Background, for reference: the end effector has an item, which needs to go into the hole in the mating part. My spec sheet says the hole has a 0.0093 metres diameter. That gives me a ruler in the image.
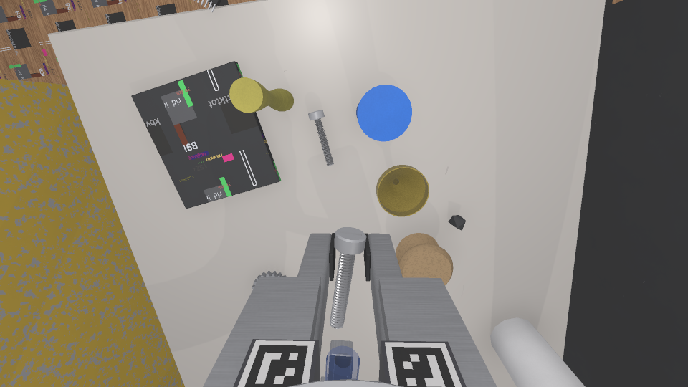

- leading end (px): (336, 323)
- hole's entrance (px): (343, 359)
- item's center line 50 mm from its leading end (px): (349, 242)
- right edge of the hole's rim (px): (351, 360)
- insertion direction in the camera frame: [-0.06, 0.95, 0.31]
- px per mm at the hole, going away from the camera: 1.6
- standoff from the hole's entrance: 16 mm
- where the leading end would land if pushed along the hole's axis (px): (335, 347)
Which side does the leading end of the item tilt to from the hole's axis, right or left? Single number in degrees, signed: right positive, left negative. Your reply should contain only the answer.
-4
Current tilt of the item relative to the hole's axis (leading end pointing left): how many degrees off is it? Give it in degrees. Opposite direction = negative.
4
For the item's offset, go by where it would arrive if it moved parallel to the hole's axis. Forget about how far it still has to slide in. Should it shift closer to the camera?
Yes
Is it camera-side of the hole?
No.
